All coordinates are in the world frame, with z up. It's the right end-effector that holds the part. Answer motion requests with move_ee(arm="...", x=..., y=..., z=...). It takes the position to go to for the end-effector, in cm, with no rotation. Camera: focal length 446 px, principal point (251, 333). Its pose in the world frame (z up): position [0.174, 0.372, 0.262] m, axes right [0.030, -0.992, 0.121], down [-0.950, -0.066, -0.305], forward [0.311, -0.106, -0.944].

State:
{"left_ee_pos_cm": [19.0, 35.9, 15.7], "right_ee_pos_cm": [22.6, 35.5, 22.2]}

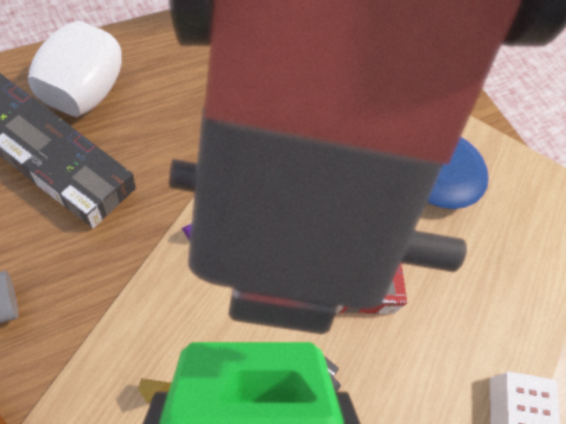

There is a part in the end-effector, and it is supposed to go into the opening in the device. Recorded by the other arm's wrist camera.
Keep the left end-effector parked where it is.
move_ee(arm="left", x=19.0, y=35.9, z=15.7)
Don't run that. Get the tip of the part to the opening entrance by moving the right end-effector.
move_ee(arm="right", x=21.4, y=35.5, z=21.0)
